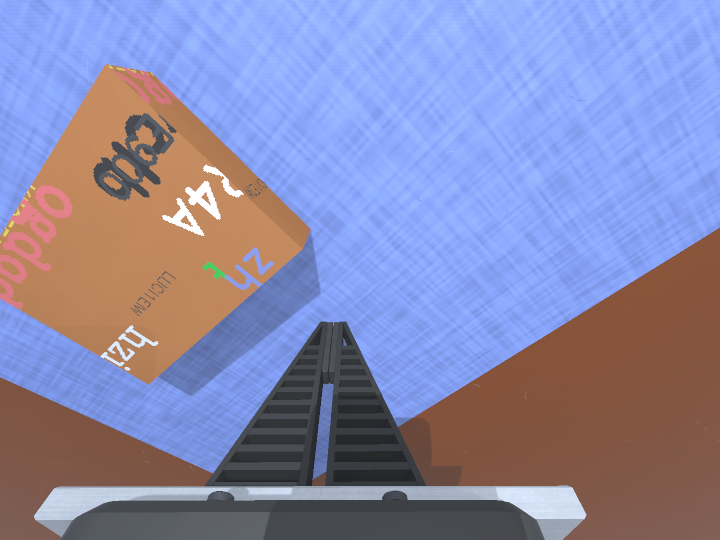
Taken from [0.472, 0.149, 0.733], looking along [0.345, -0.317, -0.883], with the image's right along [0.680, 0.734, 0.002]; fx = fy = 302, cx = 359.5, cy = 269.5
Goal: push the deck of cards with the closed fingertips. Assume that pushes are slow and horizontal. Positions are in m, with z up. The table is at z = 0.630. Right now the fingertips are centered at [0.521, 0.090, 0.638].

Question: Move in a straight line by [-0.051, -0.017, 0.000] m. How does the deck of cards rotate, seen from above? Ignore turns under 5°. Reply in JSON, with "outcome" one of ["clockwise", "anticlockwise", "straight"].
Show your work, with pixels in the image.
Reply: The push goes from [333, 328] to [197, 270].
In the image, it goes mostly left.
The center of mass is at [149, 254].
The push's line passes through the center of mass.
Pushing left, through the center of mass, slides it with almost no turn.
Answer: {"outcome": "straight"}

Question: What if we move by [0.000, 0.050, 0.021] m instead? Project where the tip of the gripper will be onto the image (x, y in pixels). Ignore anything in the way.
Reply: [454, 280]
